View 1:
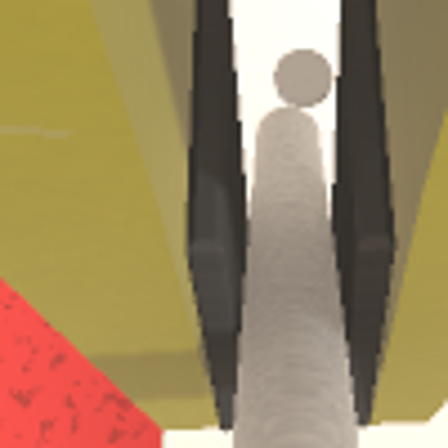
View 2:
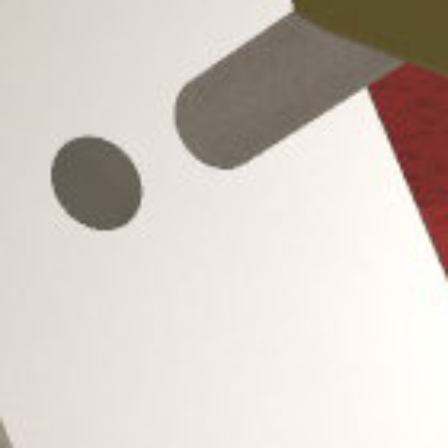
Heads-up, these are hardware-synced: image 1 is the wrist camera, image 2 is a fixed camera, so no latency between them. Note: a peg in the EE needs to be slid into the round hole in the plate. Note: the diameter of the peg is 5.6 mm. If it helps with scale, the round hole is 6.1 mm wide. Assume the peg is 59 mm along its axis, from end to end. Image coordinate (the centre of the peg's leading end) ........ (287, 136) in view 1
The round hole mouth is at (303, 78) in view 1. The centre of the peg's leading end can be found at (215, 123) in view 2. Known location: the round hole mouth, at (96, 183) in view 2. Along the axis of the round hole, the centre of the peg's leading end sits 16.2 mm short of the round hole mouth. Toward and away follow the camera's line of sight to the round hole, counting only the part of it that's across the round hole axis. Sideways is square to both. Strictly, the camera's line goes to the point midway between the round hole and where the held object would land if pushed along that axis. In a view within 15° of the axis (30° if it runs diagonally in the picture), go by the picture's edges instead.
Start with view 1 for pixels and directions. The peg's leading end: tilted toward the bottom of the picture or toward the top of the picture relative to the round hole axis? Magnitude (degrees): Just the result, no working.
Up, 3°
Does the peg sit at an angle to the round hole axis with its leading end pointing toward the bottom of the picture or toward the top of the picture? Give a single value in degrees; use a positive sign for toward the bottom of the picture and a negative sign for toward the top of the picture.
-3
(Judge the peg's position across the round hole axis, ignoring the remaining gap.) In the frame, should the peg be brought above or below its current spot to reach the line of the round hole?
Above
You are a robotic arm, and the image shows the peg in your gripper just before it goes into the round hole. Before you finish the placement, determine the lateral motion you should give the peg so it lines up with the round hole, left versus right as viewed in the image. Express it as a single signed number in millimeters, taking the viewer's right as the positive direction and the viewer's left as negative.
+2 mm
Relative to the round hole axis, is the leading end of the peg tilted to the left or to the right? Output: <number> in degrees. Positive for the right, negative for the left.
0
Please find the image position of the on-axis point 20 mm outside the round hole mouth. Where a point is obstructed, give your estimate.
(307, 123)
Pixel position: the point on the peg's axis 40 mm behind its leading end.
(293, 358)
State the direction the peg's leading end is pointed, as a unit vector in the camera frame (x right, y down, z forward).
[-0.03, -0.41, 0.91]
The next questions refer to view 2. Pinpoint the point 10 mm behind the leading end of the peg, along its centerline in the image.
(304, 65)
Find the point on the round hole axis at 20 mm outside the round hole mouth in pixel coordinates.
(252, 58)
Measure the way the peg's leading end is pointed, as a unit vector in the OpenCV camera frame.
[-0.55, 0.26, 0.79]
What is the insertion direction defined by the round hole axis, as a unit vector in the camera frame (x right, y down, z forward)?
[-0.53, 0.30, 0.79]
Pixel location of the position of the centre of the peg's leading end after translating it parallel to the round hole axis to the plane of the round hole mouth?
(90, 221)
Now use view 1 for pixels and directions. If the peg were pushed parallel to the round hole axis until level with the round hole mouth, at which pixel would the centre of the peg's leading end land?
(287, 98)
